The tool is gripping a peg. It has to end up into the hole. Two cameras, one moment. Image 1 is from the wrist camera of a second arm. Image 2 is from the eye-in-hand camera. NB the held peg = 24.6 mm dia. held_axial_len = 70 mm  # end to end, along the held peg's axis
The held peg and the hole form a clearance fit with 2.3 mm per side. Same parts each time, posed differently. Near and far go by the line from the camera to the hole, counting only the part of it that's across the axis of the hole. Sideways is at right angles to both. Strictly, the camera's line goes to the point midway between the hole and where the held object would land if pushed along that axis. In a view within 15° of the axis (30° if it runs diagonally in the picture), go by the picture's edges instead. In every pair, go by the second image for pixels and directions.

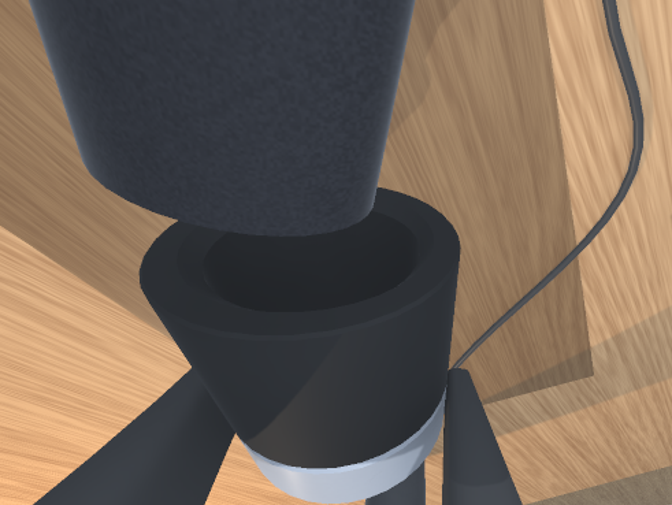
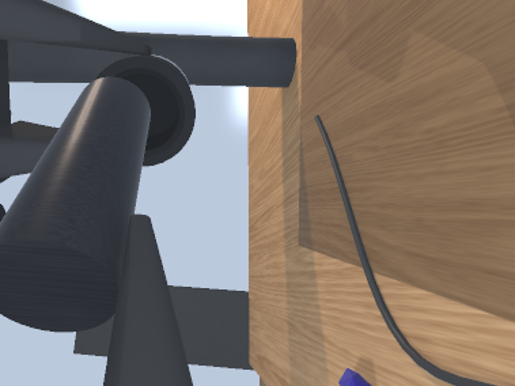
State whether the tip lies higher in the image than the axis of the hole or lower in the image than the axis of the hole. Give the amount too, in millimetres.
2.8 mm higher
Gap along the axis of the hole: 11.4 mm

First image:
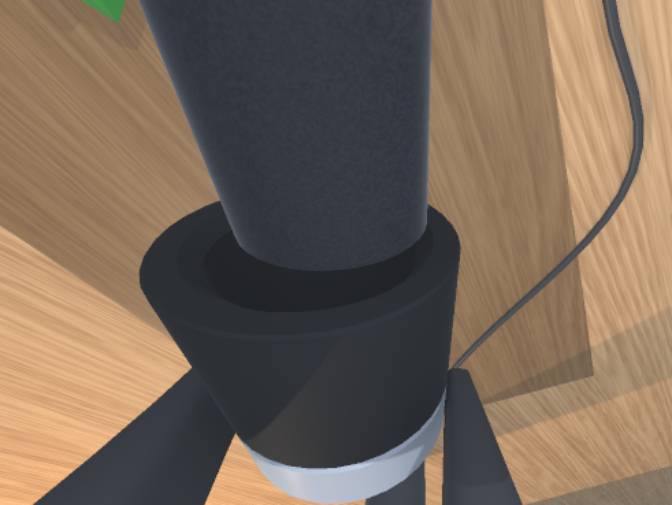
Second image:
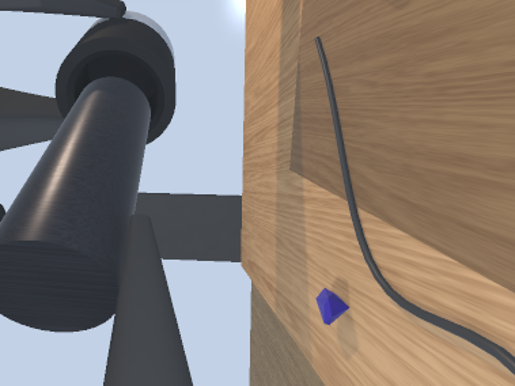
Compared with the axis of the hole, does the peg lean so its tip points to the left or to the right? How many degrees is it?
2° right
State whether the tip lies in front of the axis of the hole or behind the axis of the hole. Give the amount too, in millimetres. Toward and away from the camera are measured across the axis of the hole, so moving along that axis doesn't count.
3.2 mm behind
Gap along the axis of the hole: 3.1 mm

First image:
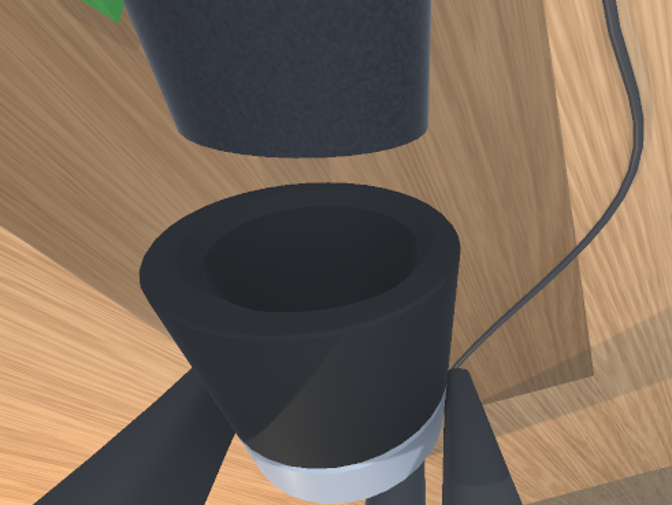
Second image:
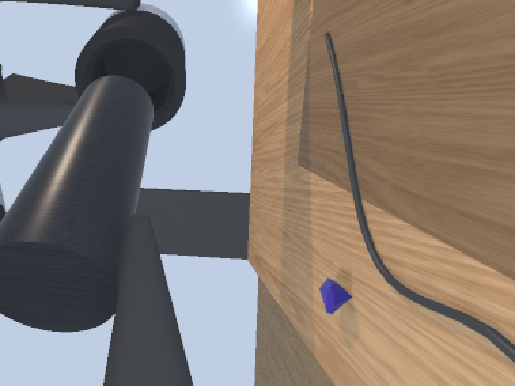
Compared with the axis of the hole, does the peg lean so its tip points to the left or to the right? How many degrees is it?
1° right
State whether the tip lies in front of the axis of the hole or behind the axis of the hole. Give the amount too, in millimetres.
3.8 mm behind
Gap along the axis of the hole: 15.2 mm

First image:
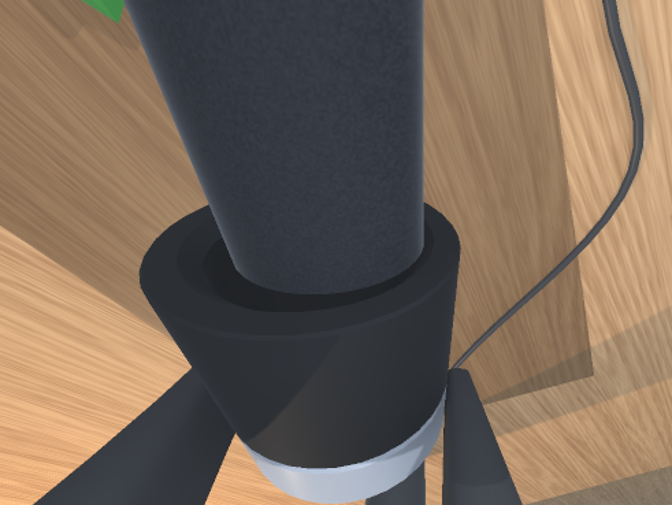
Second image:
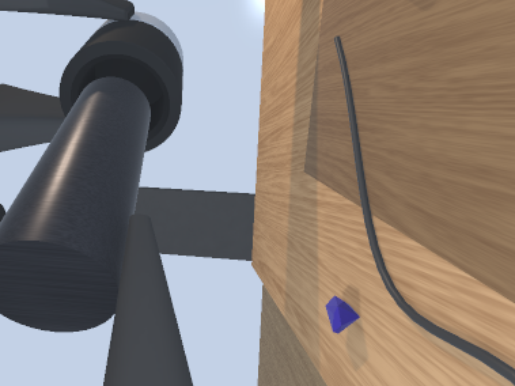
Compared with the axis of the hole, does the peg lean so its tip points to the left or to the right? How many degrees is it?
1° left
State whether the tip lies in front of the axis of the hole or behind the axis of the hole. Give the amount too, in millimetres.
3.4 mm behind
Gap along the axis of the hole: 0.5 mm

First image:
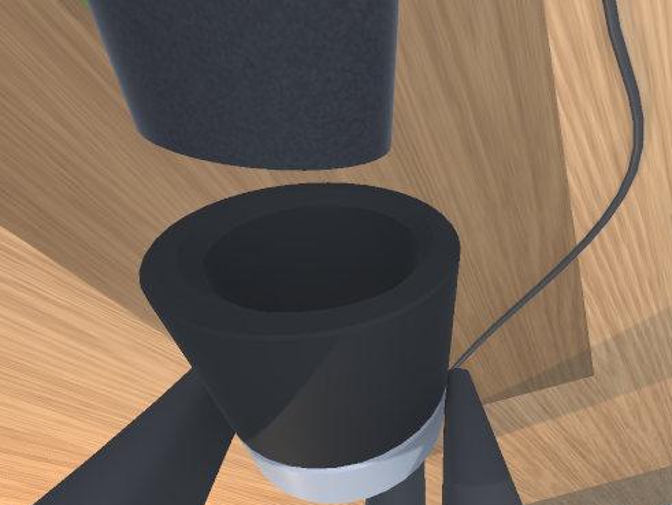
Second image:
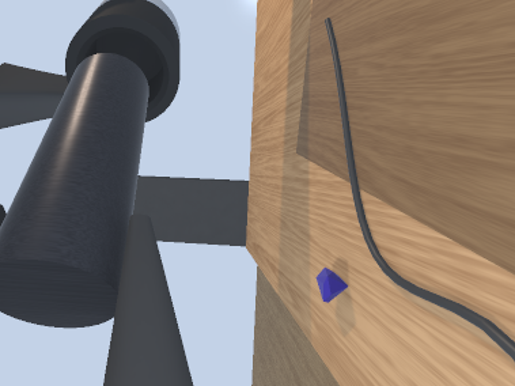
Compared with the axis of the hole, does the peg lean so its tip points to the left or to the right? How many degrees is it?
2° left
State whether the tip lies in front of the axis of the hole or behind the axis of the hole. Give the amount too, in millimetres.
0.3 mm in front
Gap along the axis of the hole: 13.9 mm
